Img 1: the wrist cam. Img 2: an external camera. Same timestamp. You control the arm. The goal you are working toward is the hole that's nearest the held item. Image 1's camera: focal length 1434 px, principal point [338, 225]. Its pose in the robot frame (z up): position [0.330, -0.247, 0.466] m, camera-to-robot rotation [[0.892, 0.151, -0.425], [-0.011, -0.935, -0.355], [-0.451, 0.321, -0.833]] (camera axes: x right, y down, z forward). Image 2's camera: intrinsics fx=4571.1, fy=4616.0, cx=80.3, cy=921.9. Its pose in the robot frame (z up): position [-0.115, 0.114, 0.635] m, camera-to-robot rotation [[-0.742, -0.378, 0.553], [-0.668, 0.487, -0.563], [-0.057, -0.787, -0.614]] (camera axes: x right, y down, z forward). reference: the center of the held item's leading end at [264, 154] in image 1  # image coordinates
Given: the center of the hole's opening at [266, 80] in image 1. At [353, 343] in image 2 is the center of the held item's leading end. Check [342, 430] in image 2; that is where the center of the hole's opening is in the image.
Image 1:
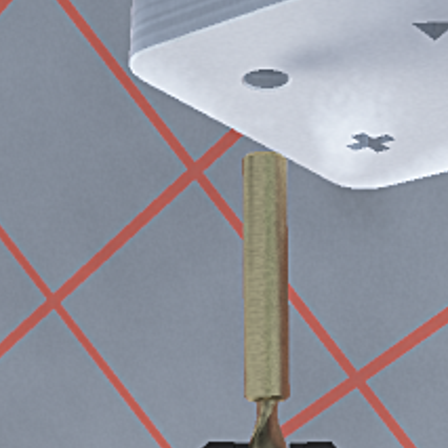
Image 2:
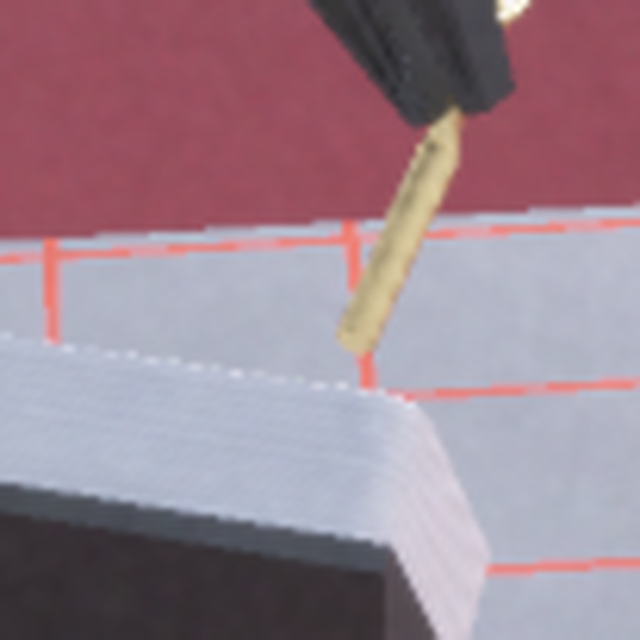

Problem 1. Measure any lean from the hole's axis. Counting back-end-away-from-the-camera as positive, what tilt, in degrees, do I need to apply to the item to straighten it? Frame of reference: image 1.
-11 degrees
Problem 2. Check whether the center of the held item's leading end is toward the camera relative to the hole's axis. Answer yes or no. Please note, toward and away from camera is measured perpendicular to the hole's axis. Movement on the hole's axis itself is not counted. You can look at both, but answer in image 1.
yes
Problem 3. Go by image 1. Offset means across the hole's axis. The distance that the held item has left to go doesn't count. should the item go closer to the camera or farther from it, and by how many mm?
farther from the camera, 2 mm
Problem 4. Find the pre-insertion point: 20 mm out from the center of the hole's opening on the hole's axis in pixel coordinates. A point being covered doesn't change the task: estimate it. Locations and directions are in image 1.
[265, 215]
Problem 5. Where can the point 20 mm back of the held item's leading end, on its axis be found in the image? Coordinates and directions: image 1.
[266, 302]
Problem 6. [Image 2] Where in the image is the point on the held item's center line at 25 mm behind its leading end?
[418, 198]
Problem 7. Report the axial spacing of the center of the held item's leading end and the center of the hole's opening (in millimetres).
12
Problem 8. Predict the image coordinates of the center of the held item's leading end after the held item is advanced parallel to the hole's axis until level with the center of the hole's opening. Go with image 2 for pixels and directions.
[332, 424]
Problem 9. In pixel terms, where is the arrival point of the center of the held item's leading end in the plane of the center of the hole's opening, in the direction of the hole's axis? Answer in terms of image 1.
[265, 74]
